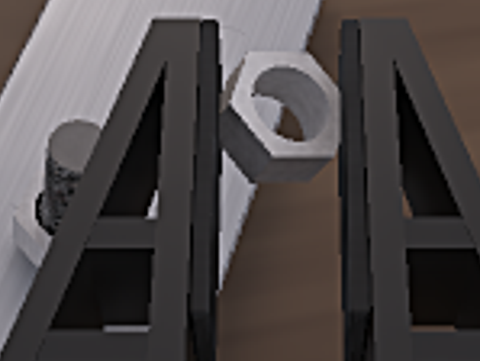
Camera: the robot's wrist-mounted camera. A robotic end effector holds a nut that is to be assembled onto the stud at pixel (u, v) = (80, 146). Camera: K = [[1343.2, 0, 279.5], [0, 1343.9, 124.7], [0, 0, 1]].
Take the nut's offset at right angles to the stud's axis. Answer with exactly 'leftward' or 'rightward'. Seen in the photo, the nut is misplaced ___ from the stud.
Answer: rightward

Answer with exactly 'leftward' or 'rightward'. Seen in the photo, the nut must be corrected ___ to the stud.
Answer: leftward

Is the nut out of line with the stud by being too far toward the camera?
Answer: Yes

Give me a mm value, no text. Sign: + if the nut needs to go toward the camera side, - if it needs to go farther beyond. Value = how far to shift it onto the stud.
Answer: -0.6

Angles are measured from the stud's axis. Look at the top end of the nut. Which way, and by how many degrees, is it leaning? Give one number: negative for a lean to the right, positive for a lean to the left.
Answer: -13°

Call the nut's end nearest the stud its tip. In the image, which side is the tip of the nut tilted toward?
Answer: Left
